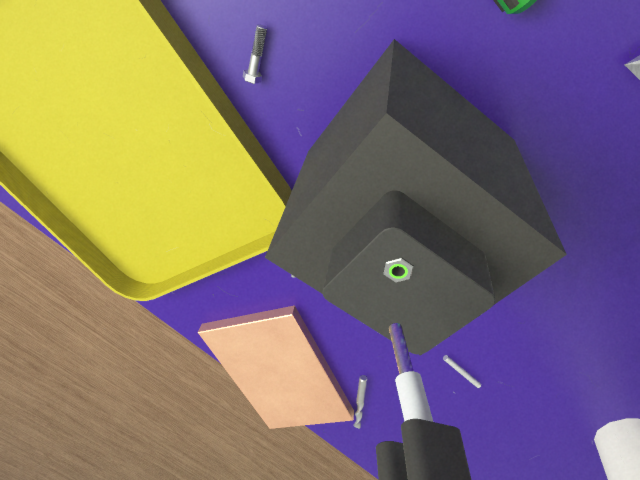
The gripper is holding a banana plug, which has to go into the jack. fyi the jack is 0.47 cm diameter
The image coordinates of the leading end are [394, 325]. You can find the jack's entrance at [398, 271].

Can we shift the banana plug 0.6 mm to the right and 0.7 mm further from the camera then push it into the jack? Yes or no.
No. That move goes the wrong way. Swing the banana plug's back end 13° to the left and 7° nearer to the camera, pivoting on its leading end. Shift the banana plug 0.6 mm to the right and 0.7 mm nearer to the camera. Then push it straight in.
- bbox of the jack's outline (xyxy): [391, 266, 405, 276]
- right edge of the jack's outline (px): [405, 271]
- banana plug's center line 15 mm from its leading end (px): [405, 369]
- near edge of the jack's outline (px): [398, 266]
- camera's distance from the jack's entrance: 16.0 cm
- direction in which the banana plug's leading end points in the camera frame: [-0.09, -0.68, 0.73]
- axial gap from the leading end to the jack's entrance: 25.1 mm
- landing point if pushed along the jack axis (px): [396, 272]
